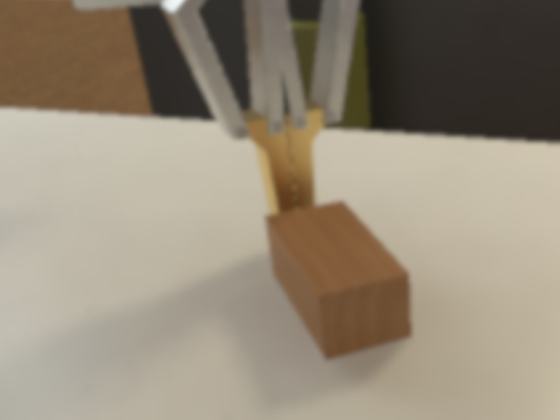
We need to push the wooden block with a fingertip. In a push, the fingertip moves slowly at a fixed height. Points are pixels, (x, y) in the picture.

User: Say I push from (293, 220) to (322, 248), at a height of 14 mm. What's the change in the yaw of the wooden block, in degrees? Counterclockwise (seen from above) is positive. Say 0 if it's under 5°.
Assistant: 0
